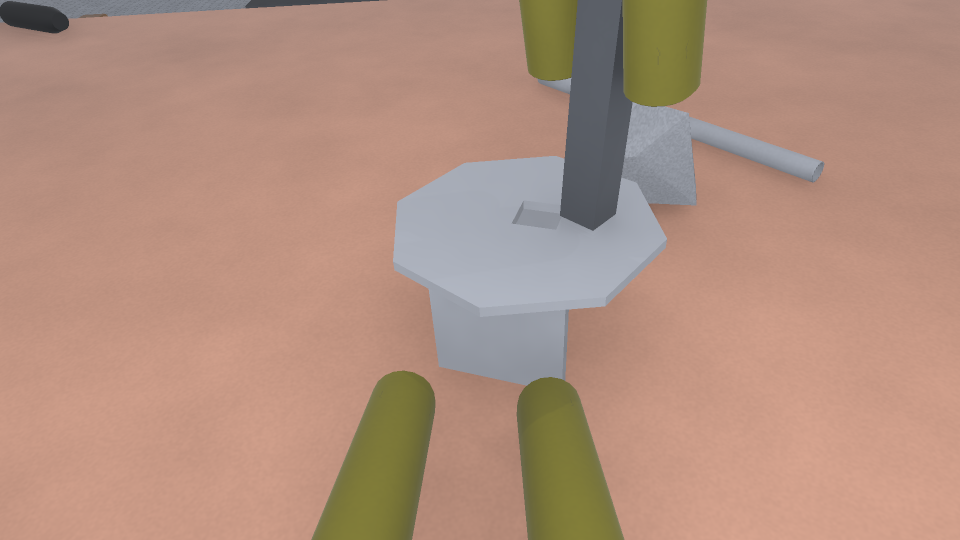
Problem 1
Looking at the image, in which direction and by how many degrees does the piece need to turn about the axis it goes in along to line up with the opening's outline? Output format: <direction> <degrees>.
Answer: counterclockwise 24

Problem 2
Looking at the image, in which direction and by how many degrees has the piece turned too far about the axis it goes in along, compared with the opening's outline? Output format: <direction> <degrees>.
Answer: clockwise 24

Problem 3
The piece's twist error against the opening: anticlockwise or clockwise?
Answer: The twist error is clockwise.

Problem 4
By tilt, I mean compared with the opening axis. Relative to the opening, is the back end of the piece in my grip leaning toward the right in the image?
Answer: Yes

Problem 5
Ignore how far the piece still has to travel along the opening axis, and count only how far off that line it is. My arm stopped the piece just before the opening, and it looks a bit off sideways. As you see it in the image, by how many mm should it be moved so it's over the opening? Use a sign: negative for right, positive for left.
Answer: +9 mm

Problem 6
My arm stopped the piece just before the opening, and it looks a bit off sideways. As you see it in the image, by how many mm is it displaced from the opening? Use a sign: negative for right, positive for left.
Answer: -9 mm
